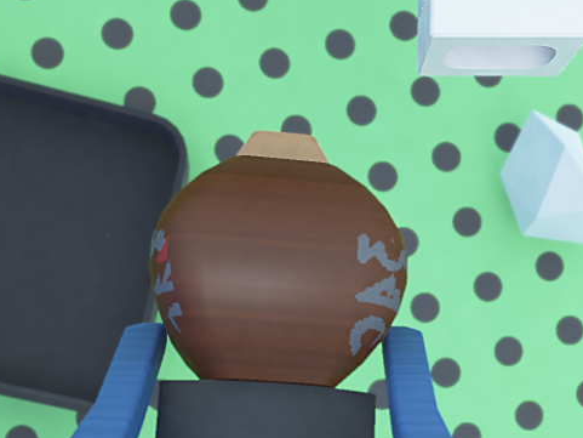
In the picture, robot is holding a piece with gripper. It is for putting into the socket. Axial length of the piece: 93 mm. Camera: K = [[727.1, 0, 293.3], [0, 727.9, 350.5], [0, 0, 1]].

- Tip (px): (283,139)
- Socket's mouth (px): (498,57)
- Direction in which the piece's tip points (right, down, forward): [0.05, -0.98, 0.20]
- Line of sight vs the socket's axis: 67°
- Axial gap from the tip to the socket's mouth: 0.011 m
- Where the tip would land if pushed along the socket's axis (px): (284,62)
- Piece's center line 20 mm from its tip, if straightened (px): (281,277)
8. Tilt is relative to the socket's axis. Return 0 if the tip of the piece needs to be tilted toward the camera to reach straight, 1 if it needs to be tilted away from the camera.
0
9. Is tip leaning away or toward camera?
away
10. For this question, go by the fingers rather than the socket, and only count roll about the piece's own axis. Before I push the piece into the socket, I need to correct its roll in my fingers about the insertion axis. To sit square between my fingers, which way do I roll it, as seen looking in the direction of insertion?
Counterclockwise
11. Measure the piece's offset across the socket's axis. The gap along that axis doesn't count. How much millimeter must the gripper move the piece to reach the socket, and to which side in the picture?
30 mm to the right
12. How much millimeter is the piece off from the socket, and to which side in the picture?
30 mm to the left
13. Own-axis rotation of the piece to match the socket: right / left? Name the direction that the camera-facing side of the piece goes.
Left
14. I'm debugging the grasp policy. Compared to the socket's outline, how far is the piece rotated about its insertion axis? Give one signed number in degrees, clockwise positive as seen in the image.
7°
